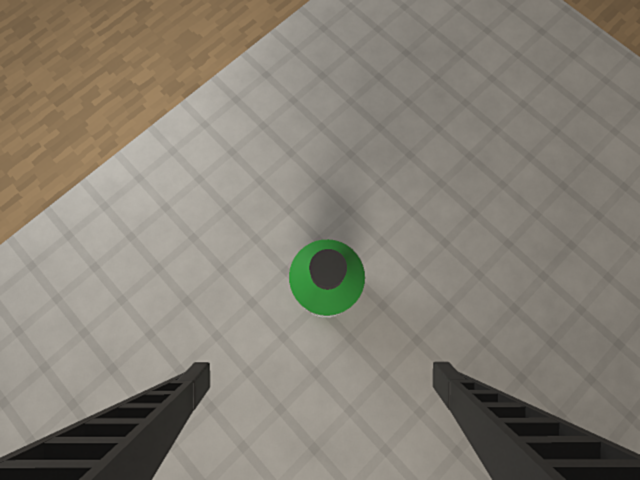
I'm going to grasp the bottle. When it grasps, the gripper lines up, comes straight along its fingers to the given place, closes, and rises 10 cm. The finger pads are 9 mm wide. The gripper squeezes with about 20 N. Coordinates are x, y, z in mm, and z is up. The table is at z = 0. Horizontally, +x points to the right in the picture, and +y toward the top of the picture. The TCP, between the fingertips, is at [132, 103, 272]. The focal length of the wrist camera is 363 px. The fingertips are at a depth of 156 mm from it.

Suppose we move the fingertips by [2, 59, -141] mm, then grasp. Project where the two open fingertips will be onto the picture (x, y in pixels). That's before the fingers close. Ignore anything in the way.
[267, 277] and [380, 277]

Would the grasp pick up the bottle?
Yes

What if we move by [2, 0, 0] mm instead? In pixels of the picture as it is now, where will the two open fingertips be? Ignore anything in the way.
[215, 375] and [437, 374]
